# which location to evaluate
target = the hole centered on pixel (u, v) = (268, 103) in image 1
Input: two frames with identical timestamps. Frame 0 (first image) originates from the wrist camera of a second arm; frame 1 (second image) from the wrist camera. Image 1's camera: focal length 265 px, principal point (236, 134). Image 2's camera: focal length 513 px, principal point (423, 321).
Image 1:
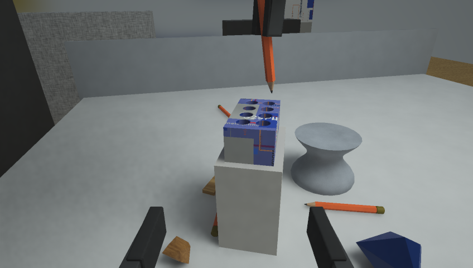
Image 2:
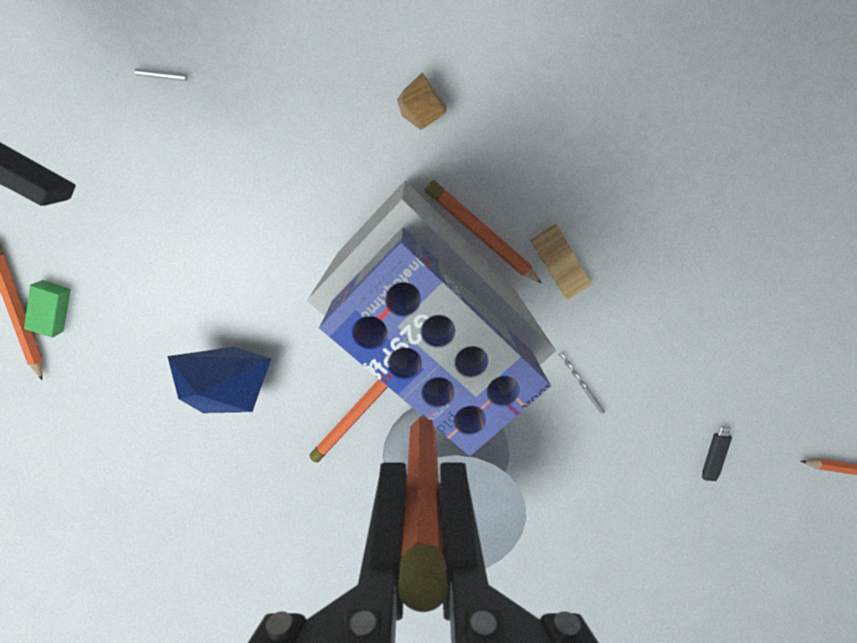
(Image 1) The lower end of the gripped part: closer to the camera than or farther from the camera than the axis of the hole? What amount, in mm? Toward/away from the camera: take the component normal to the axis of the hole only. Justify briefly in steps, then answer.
Image 1: leading end at (271, 93), hole at (268, 103)
Image 2: leading end at (423, 415), hole at (470, 420)
Let g be the gap along the axis, d the offset away from image 1's camera, and s the offset to the right in image 1
s ≈ 3.0 mm
In image 1 it looks 10.2 mm out along the axis: 0.95 g + 0.32 d = 10.2
In image 2 it looks -17.4 mm across the axis (right is positive): 0.61 d - 0.79 s = -17.4
Solving: g = 19.0 mm, d = -24.6 mm
Answer: 24.6 mm closer

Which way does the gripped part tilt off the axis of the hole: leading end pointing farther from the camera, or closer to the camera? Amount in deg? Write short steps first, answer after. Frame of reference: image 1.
If it were straight, the gripped part would be seen about 73° from end-on
It's seen about 66° from end-on
Its back end leans 73 - 66 = 7° closer to the camera, so its leading end points farther from the camera
Answer: 7° farther

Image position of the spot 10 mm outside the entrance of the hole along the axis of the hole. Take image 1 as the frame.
(268, 94)

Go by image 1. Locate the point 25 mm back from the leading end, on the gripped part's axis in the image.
(269, 69)

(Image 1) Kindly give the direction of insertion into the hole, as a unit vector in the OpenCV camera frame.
[0.02, 0.90, 0.43]

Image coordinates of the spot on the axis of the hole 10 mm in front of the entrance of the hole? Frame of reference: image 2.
(473, 433)

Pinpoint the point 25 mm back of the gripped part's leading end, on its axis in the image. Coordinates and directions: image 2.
(423, 441)

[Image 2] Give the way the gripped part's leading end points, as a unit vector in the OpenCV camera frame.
[0.00, -0.16, 0.99]

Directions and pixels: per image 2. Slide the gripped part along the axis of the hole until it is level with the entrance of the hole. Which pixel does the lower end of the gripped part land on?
(422, 392)

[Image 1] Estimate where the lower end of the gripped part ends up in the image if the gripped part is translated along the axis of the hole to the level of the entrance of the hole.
(271, 110)

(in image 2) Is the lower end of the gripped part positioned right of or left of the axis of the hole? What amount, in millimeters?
18.7 mm left

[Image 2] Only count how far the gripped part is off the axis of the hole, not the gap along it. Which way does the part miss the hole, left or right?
left
